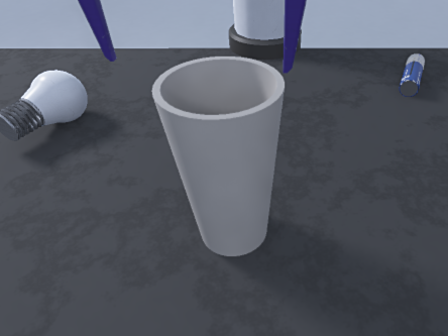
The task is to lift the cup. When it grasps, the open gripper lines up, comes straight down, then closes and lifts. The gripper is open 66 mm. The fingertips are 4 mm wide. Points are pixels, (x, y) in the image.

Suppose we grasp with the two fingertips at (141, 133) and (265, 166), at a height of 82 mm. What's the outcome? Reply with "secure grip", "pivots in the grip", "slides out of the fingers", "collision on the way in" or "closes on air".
slides out of the fingers
